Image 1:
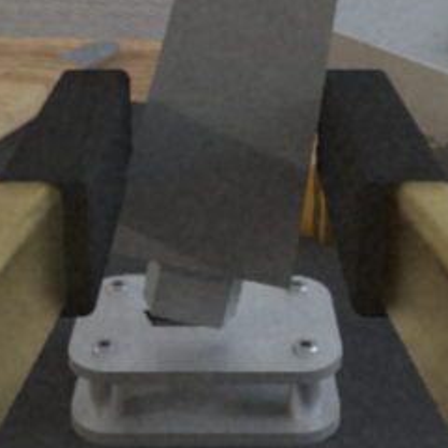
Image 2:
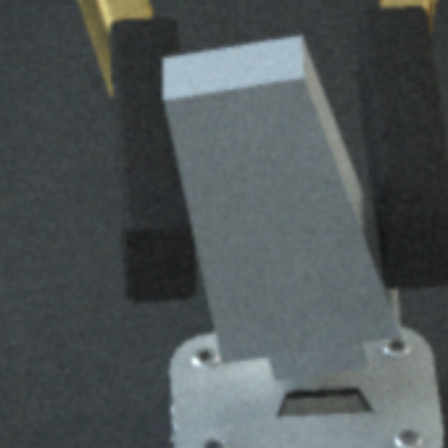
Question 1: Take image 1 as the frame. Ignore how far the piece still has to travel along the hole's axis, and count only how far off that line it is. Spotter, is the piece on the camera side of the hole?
Yes
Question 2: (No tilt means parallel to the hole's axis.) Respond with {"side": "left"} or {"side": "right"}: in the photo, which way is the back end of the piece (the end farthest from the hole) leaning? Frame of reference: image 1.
{"side": "right"}
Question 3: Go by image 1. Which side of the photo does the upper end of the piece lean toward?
The right.
